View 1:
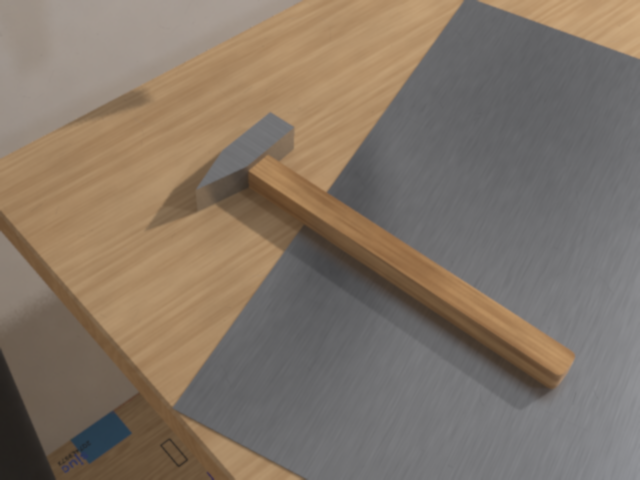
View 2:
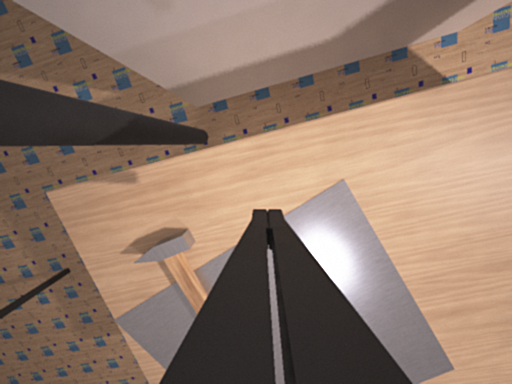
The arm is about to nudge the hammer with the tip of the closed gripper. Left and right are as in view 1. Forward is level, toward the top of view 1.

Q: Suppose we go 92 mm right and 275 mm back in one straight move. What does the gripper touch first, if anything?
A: Nothing
